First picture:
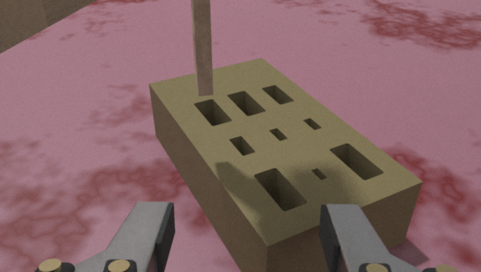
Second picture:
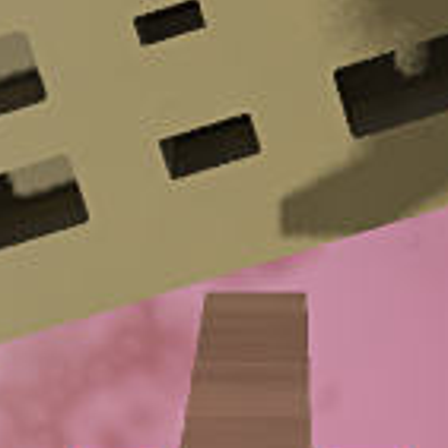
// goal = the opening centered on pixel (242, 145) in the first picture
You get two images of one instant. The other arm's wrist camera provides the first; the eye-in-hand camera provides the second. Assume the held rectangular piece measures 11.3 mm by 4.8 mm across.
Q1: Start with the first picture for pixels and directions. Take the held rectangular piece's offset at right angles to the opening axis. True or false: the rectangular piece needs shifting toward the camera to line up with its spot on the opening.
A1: False
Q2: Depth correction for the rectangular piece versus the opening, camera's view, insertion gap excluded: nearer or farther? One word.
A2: farther
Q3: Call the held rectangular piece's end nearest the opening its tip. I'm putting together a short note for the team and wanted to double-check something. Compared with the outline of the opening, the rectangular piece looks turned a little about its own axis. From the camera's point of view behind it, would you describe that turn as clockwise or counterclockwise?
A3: Clockwise
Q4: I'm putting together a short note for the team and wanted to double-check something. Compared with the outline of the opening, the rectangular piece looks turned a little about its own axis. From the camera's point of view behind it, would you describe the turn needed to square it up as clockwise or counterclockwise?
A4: Counterclockwise
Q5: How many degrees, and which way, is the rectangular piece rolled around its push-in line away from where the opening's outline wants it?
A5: 18° clockwise.
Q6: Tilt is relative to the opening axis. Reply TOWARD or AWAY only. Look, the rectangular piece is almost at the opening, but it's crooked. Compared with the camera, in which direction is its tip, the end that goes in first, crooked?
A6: TOWARD
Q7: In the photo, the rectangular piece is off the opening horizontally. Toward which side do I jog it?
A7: The right side
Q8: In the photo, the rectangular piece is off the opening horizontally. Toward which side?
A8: The left side
